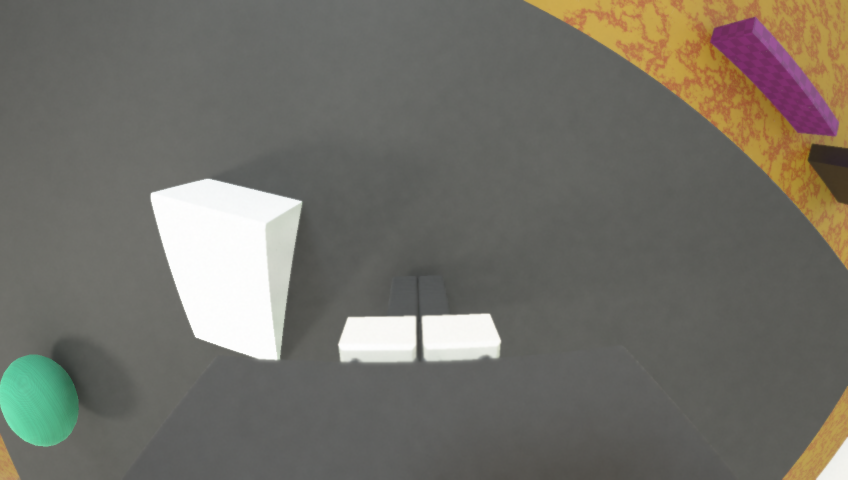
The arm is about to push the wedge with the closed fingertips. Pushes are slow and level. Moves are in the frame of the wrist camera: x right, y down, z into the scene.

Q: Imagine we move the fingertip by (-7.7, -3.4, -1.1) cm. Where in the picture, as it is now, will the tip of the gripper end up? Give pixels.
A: (245, 223)

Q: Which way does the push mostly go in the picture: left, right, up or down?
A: left

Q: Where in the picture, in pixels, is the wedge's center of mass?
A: (230, 261)

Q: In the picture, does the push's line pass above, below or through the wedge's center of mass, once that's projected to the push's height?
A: Above it

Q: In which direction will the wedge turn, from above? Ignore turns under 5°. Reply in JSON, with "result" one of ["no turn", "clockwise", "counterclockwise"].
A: {"result": "counterclockwise"}
